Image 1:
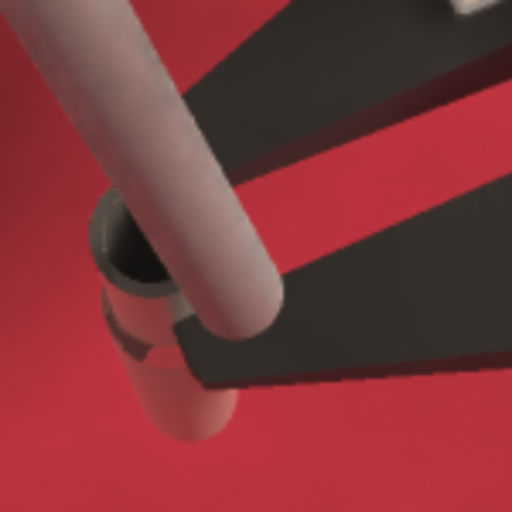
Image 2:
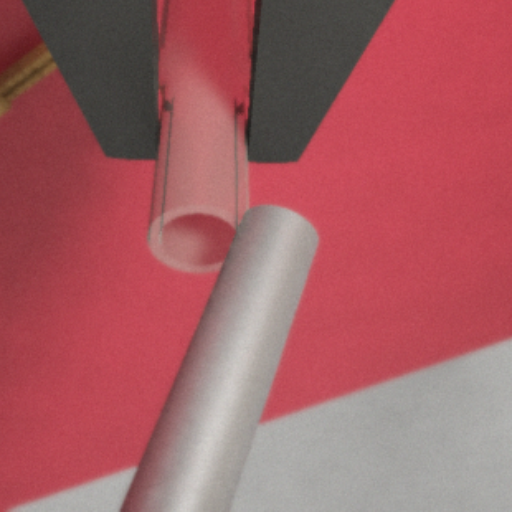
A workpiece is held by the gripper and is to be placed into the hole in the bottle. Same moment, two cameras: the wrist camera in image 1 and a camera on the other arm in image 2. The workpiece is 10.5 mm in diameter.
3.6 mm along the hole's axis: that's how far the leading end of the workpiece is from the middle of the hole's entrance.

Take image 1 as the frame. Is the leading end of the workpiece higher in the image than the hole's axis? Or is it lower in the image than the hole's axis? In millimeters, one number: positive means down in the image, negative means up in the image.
8
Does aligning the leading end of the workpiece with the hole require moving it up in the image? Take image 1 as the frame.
Yes
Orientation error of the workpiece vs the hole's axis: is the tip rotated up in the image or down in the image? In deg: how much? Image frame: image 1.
15 deg down
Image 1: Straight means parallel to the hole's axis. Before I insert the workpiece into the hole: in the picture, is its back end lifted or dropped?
Lifted
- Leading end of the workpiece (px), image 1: (237, 294)
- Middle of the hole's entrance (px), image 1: (148, 234)
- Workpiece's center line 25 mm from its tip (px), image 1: (172, 184)
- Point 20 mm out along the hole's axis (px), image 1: (138, 192)
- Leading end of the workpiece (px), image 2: (279, 230)
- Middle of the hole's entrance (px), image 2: (198, 240)
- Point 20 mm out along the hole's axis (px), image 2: (193, 367)
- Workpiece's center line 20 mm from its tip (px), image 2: (228, 367)
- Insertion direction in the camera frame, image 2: [0.01, -0.65, 0.76]
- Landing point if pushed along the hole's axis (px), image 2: (278, 211)
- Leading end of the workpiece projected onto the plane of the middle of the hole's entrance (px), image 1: (238, 300)
